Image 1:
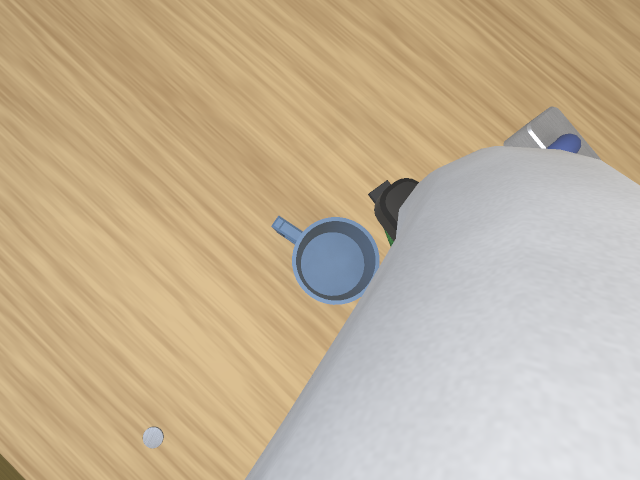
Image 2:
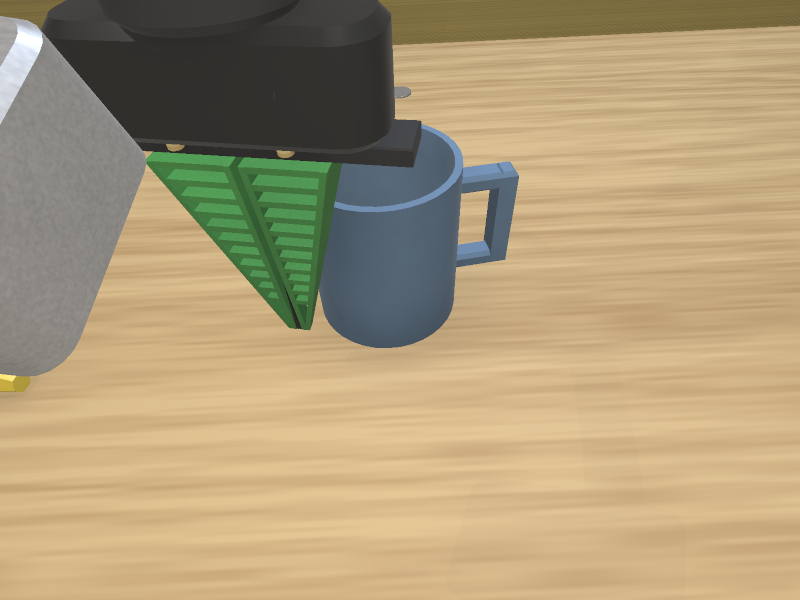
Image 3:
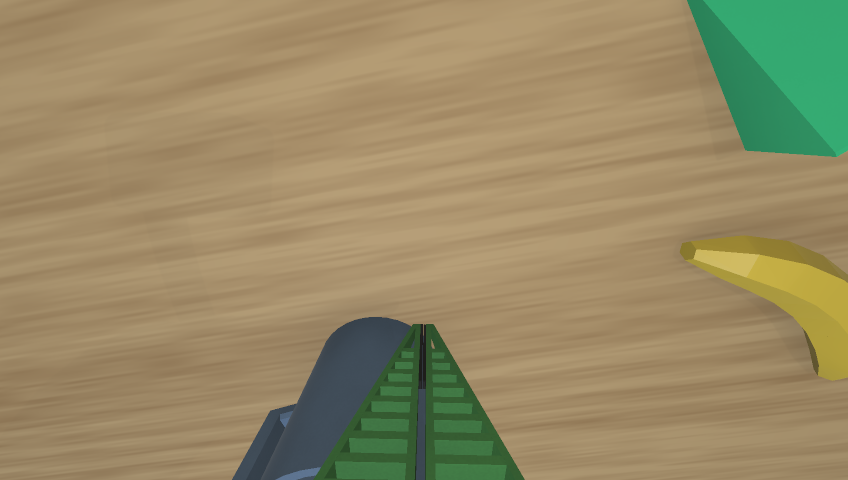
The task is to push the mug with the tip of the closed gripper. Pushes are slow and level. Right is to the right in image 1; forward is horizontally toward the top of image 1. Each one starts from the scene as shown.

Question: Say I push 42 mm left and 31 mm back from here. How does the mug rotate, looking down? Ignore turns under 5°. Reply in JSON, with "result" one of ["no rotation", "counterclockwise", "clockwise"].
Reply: {"result": "clockwise"}

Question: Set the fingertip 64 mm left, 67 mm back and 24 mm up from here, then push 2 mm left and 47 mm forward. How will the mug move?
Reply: It slides along with almost no turn.

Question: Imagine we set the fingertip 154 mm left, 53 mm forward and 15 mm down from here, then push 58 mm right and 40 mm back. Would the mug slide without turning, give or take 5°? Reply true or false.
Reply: true
